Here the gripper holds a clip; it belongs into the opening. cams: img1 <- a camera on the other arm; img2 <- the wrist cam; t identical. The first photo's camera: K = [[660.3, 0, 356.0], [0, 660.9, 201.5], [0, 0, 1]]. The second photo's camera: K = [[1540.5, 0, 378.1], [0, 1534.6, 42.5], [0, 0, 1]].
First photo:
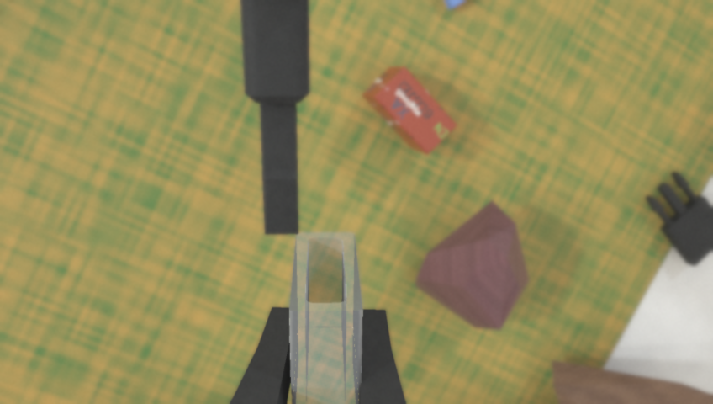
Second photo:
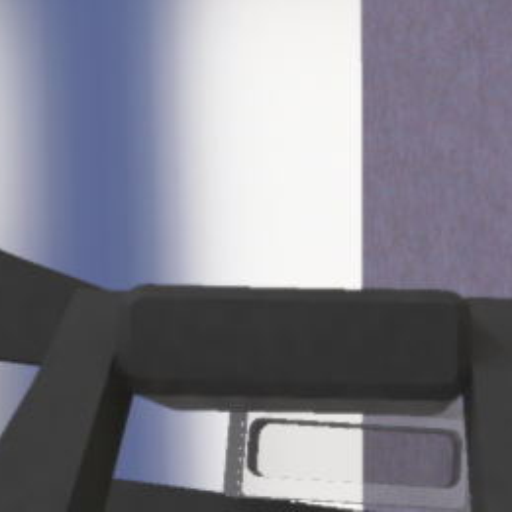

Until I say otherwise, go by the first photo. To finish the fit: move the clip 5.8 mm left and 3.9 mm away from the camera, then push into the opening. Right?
No. That move goes the wrong way. Turn the clip 2° clockwise, as seen from its rear end. Shift the clip 5.8 mm right and 3.9 mm away from the camera. Then slide it straight in.
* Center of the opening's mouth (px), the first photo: (325, 266)
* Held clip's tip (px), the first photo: (282, 207)
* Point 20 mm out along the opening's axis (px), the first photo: (325, 133)
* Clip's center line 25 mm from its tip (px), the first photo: (277, 13)
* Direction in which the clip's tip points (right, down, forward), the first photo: [-0.02, 0.93, 0.37]
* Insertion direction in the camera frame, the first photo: [-0.02, 0.93, 0.37]
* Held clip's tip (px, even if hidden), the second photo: (312, 381)
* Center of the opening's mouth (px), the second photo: (354, 452)
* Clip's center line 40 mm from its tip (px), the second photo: (293, 340)
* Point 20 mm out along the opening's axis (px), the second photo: (353, 447)
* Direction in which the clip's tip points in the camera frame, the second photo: [-0.01, 0.28, 0.96]
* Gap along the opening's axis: 10.9 mm
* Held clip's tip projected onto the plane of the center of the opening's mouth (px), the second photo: (316, 389)
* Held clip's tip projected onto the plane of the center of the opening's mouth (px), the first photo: (284, 280)
